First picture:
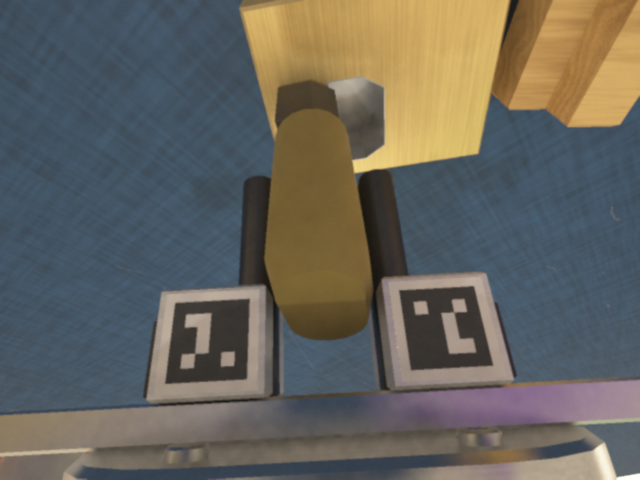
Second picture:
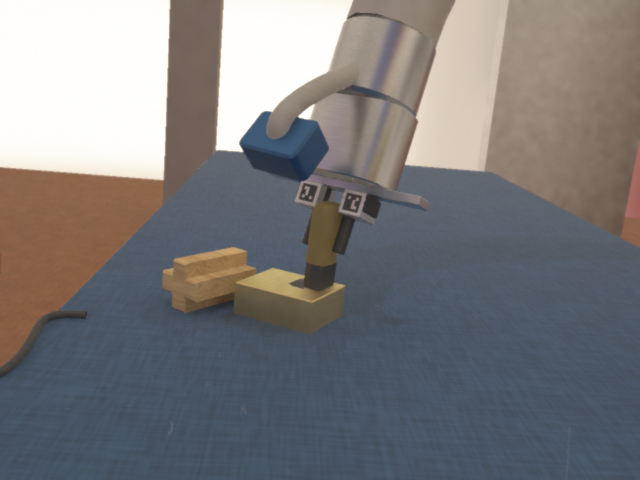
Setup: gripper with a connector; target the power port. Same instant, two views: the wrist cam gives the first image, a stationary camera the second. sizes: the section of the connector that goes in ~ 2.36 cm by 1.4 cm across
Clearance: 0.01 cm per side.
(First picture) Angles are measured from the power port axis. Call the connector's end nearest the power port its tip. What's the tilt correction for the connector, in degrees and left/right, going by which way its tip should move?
1.9° left

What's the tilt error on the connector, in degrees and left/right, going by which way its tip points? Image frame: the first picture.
1.9° right

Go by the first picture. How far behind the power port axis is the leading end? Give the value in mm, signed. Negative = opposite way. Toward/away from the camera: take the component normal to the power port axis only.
-3.2

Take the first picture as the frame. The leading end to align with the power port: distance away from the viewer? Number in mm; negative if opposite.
3.2

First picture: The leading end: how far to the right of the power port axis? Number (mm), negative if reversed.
-12.2

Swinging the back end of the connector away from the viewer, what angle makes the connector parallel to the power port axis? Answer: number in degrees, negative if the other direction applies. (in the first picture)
-3.3
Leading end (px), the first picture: x=314, y=123
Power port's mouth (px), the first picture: x=358, y=121
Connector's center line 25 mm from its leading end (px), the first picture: x=317, y=180
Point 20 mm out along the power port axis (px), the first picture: x=370, y=159
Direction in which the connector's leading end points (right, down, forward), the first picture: [-0.04, -0.75, 0.67]
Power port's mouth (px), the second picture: x=303, y=283
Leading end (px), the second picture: x=317, y=286
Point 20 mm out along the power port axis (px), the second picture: x=305, y=255
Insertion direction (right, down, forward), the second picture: [-0.09, 0.97, 0.23]
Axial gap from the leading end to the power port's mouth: 1.0 mm
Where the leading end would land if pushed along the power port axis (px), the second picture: x=317, y=287
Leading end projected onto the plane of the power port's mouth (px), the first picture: x=313, y=121
